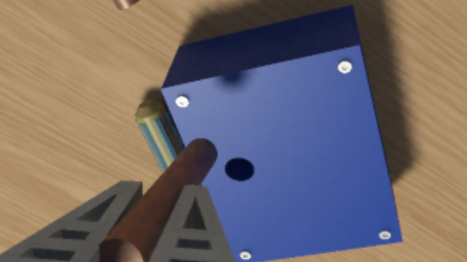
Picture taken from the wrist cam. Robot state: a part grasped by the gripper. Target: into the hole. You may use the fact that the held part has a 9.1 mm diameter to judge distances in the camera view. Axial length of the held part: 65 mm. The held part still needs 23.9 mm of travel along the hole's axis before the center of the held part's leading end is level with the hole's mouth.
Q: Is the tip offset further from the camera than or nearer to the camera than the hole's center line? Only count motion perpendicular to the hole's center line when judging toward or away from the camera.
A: nearer

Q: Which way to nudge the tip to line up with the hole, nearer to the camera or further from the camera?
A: further

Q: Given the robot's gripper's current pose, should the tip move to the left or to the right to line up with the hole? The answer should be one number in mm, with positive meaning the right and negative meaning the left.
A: 12.4

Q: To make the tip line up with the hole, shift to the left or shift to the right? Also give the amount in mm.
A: right, 12.4 mm

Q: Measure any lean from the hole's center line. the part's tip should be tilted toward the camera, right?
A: yes

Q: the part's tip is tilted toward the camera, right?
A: no

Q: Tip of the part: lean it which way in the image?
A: Left

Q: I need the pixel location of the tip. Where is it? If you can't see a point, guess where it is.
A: (201, 153)

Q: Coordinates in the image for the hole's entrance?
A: (239, 169)

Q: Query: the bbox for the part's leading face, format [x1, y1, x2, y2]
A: [186, 138, 217, 168]

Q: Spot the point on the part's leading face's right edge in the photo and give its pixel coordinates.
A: (217, 157)

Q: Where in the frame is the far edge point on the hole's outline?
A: (237, 180)

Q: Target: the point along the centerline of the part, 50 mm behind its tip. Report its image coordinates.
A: (146, 226)

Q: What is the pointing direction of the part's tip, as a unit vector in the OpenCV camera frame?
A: [0.15, -0.20, 0.97]

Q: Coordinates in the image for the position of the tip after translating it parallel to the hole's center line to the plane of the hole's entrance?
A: (213, 108)
